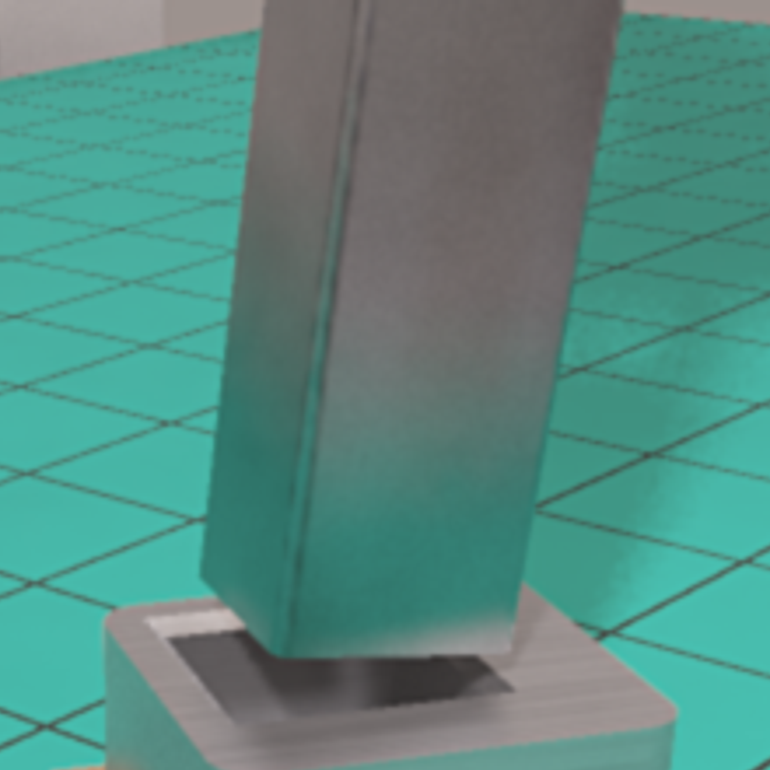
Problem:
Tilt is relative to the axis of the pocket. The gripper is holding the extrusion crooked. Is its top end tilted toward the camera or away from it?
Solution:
away
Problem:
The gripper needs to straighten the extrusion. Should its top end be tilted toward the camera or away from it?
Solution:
toward
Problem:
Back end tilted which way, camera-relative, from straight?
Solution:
Away from the camera.
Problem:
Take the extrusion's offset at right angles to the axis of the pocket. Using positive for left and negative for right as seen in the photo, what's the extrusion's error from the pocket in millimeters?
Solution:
-3 mm
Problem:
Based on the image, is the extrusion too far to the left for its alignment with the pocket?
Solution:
No
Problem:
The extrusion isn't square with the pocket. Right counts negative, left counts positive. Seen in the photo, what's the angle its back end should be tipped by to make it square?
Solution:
5.4°
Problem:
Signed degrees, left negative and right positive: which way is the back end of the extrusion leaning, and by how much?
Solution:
+5.4°
